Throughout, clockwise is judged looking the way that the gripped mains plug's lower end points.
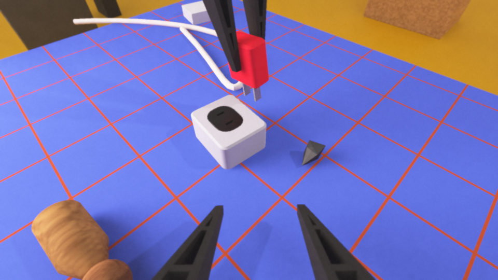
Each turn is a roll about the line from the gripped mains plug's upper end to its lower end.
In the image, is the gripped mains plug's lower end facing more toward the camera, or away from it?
Away
